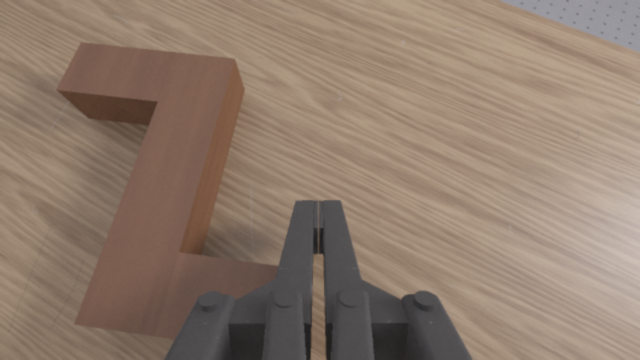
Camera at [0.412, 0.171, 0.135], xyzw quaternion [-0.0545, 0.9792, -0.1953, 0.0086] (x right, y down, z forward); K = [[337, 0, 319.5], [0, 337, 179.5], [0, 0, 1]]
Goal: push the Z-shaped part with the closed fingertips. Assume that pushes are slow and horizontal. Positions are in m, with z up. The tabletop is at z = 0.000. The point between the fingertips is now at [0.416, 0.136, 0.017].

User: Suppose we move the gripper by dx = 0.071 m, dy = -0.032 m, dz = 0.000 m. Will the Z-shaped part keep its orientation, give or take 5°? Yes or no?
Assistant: No

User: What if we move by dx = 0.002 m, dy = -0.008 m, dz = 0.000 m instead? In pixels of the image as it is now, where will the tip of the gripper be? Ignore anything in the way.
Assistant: [314, 190]

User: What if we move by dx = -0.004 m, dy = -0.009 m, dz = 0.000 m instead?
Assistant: [332, 189]

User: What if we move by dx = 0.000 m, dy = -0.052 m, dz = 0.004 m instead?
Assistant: [332, 89]

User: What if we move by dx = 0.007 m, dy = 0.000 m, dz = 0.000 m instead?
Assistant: [298, 210]
